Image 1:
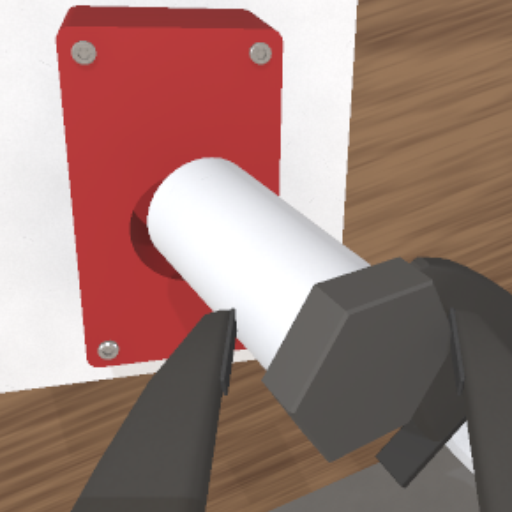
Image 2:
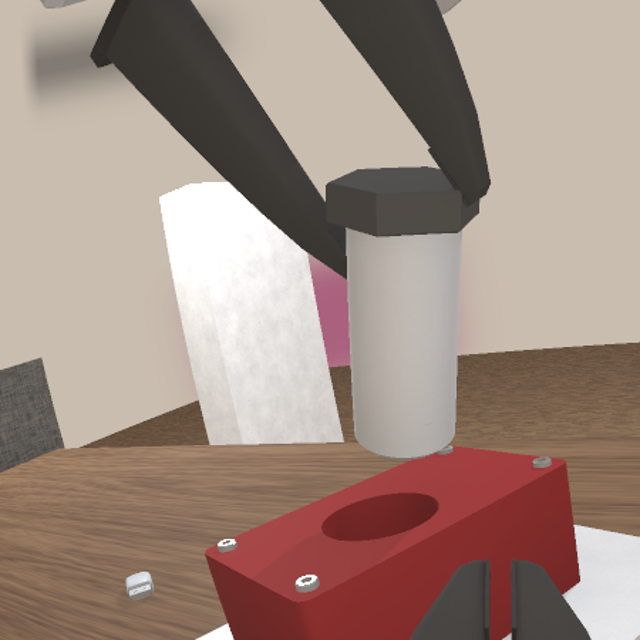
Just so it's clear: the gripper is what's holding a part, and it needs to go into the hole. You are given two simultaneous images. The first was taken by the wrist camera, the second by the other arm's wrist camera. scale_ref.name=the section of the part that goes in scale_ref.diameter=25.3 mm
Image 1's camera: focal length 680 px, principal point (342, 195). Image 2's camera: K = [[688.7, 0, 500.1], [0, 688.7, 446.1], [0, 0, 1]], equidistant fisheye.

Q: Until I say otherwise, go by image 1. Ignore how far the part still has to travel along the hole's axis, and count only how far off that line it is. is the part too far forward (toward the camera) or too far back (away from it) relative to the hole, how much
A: too far forward, 12 mm
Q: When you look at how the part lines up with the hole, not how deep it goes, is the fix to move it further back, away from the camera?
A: Yes
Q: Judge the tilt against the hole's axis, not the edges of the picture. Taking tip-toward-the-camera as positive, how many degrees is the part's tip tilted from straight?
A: 9 degrees
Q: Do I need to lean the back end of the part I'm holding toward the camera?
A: Yes.
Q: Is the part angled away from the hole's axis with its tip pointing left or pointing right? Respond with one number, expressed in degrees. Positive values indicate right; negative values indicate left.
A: -18
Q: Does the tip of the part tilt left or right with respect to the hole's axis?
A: left
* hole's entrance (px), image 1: (191, 227)
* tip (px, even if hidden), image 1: (198, 207)
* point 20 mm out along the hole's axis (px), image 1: (200, 264)
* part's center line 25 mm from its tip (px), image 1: (255, 259)
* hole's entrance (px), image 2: (379, 515)
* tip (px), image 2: (404, 435)
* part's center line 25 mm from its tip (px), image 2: (403, 345)
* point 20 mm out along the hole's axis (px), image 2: (363, 438)
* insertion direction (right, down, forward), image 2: [0.15, 0.95, 0.28]
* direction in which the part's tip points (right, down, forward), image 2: [-0.06, 0.84, 0.54]
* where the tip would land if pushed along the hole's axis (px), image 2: (417, 497)
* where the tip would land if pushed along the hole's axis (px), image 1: (191, 181)
